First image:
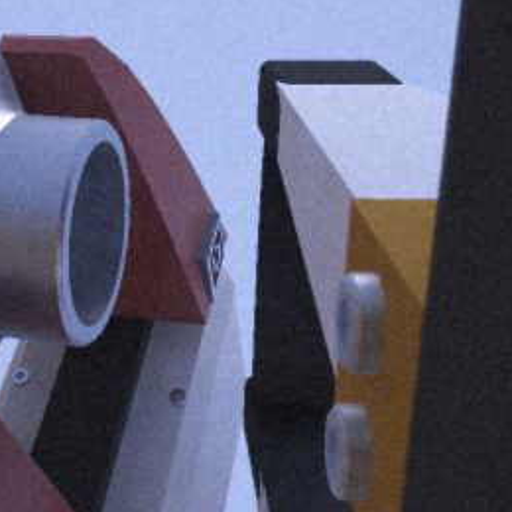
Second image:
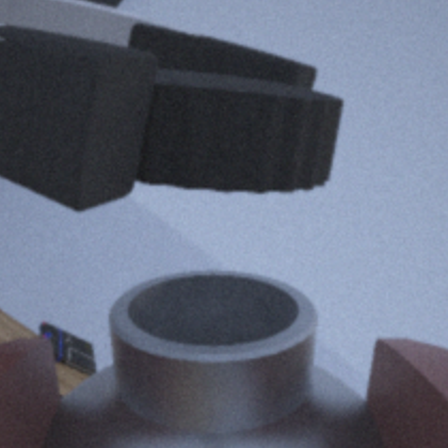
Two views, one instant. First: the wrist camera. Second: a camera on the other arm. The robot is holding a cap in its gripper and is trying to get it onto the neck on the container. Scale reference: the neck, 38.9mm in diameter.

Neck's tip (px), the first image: (99, 234)
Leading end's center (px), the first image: (258, 268)
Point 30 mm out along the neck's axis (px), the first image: (274, 250)
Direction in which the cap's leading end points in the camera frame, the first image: [-0.99, -0.05, 0.14]
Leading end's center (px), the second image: (196, 156)
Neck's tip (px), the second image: (213, 305)
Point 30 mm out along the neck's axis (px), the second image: (213, 142)
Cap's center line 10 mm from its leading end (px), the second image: (202, 97)
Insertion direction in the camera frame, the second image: [0.00, 0.86, 0.50]
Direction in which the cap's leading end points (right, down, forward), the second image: [-0.11, 0.83, 0.55]
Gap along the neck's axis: 28 mm
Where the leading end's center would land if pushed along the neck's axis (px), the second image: (197, 308)
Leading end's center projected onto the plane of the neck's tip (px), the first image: (96, 252)
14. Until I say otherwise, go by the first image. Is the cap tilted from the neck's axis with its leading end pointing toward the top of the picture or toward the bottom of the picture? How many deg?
3° down
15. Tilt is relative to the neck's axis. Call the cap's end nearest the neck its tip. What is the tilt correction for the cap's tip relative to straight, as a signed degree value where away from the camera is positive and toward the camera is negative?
+6°
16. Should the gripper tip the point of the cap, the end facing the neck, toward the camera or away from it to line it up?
Away from it
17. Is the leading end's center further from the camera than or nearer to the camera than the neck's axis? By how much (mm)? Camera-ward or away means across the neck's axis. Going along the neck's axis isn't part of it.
1 mm nearer
